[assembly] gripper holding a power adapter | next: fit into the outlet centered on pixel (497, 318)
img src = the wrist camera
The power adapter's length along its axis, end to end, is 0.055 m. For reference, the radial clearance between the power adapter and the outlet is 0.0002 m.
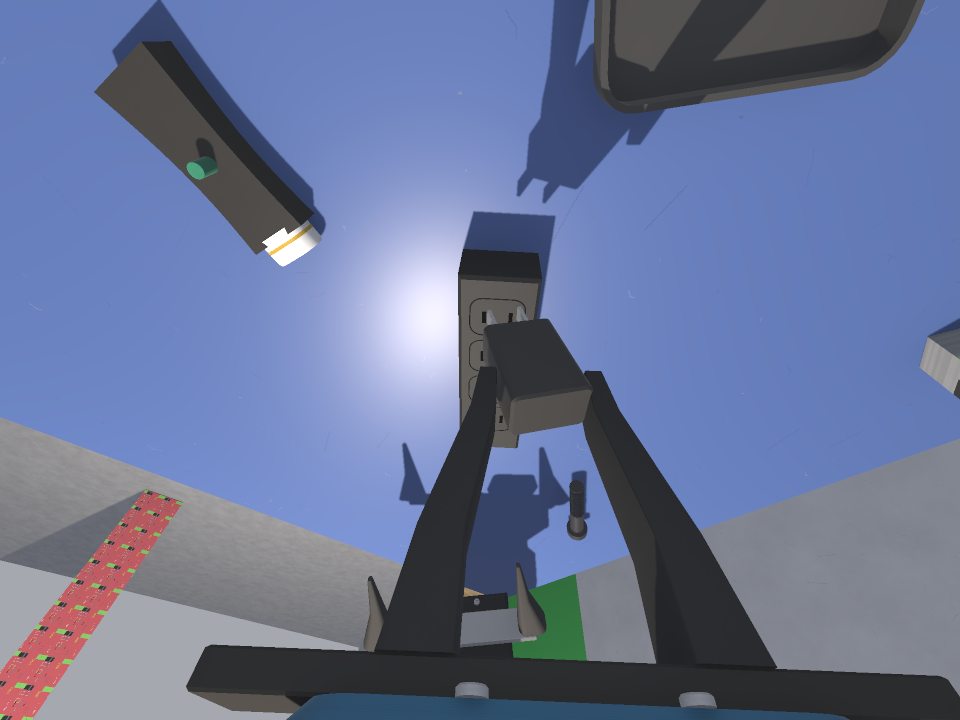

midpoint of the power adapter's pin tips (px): (503, 314)
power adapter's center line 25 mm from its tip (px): (521, 351)
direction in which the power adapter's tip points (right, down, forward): [-0.24, -0.61, 0.75]
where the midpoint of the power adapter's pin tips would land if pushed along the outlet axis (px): (503, 290)
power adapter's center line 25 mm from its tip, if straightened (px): (503, 352)
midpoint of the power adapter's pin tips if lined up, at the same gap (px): (496, 343)

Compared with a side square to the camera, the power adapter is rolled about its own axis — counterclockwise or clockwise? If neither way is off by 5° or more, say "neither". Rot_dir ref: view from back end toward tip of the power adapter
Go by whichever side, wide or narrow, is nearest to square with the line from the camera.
clockwise

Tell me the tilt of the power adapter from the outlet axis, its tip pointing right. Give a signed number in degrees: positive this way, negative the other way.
-15.3

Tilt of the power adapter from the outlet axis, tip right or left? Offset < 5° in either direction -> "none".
left

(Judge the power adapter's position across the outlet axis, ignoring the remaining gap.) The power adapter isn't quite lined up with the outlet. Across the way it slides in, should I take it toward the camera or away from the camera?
away

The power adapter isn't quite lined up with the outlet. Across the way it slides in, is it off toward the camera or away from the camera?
toward

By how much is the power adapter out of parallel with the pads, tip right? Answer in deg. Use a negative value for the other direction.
-15.3
